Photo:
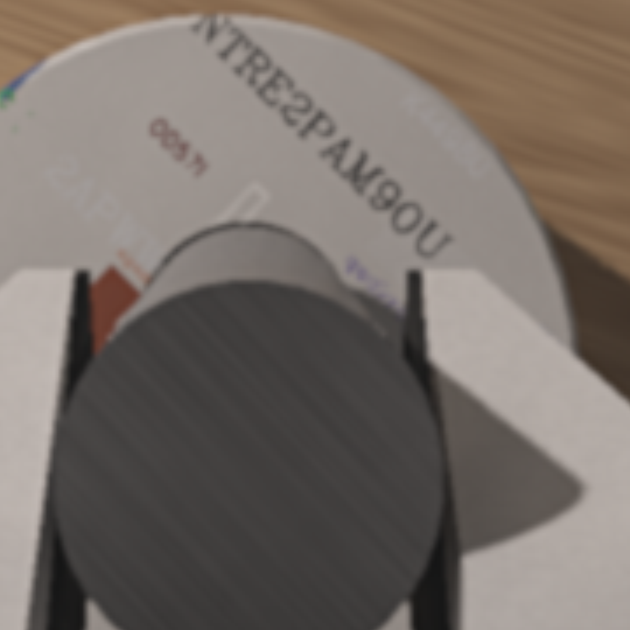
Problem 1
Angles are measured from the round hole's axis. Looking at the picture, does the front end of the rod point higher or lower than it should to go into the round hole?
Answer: higher
